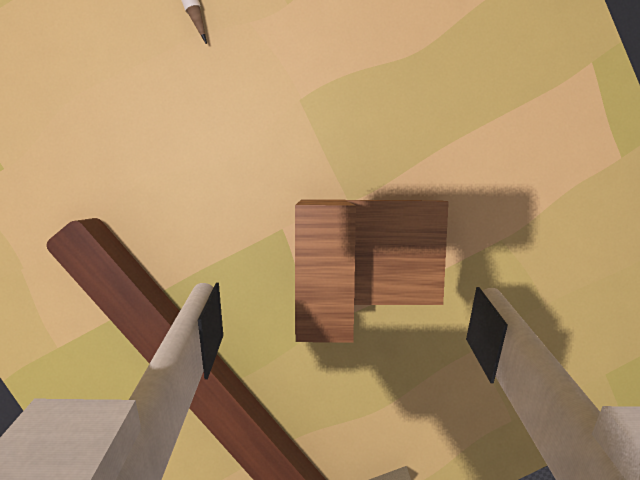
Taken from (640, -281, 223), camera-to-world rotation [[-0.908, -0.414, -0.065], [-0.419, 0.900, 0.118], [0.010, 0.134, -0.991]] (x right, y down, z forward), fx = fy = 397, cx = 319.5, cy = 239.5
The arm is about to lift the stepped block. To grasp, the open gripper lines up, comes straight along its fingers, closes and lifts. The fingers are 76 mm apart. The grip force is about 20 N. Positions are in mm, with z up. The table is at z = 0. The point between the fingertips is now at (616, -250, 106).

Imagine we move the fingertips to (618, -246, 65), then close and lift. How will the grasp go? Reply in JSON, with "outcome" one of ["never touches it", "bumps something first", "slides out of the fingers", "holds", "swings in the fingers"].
{"outcome": "holds"}

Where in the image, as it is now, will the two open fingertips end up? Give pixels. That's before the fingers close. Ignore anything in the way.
(234, 284) and (421, 287)

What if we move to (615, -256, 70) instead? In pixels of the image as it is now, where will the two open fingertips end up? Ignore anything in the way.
(250, 267) and (443, 271)

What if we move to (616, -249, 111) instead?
(216, 317) and (474, 321)
